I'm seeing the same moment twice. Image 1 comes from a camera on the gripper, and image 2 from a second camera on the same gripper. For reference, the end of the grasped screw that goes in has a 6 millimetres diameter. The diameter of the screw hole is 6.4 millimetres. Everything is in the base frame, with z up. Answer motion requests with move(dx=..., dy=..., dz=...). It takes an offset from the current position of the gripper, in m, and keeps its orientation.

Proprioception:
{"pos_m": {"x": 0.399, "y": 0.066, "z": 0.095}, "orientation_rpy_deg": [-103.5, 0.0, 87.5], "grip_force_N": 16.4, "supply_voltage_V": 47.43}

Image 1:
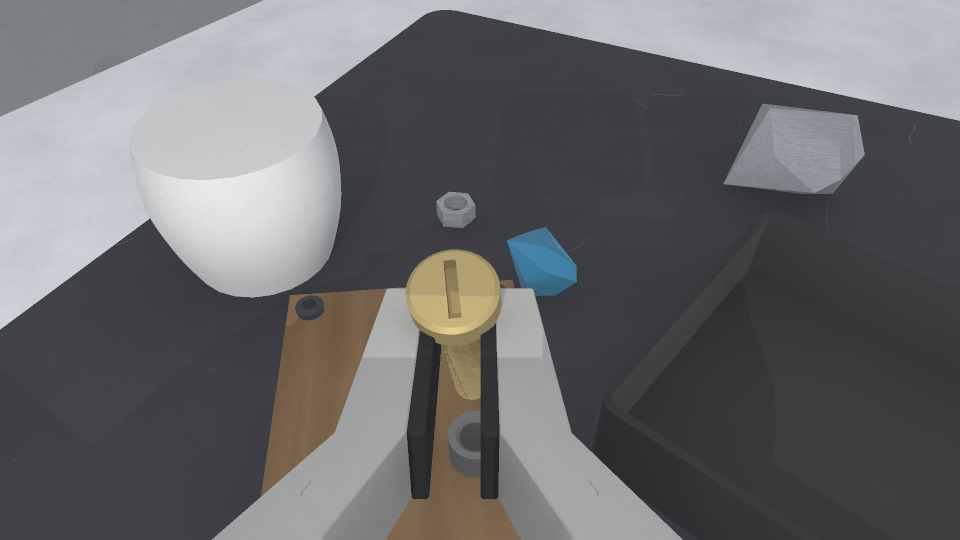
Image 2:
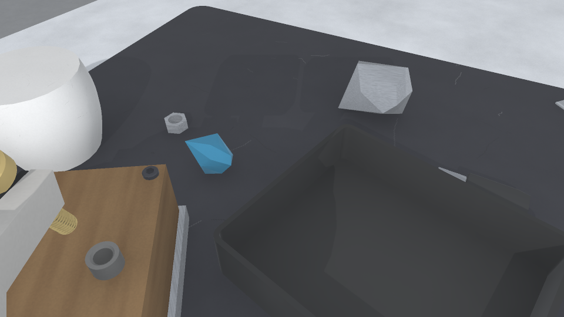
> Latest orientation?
[-103.5, 0.0, 87.5]
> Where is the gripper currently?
{"x": 0.399, "y": 0.066, "z": 0.095}
